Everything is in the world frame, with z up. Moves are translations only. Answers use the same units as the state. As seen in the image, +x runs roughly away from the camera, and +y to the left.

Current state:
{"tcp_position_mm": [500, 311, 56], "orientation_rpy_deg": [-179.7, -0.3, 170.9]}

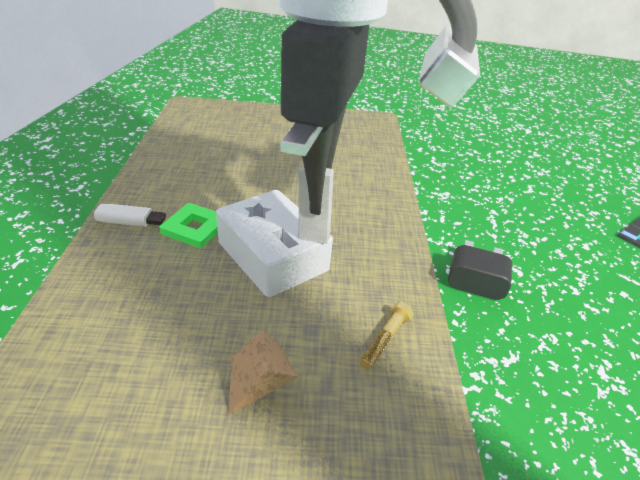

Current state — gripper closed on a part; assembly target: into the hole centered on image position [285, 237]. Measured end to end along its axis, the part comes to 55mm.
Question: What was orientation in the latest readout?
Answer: [-179.7, -0.3, 170.9]
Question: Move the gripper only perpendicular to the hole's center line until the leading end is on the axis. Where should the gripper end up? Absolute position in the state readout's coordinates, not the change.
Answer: [498, 331, 56]
